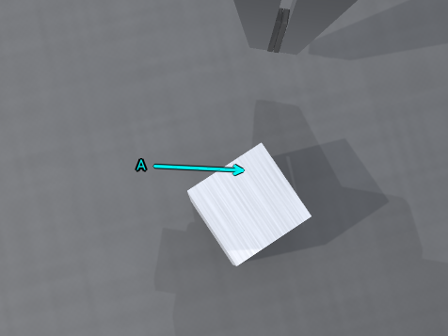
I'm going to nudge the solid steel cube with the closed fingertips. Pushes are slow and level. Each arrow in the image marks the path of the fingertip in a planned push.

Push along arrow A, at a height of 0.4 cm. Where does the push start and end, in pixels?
From (154, 166) to (242, 170)

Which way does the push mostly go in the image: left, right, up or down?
right

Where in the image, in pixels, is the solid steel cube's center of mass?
(245, 208)

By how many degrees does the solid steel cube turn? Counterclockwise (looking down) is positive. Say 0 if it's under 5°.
-29
